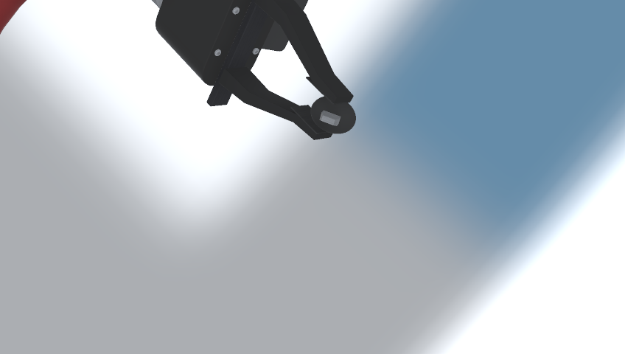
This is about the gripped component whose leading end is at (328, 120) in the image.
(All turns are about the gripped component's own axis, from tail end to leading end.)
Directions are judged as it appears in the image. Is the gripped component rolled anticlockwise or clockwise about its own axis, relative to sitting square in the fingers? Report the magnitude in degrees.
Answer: Anticlockwise, 11°
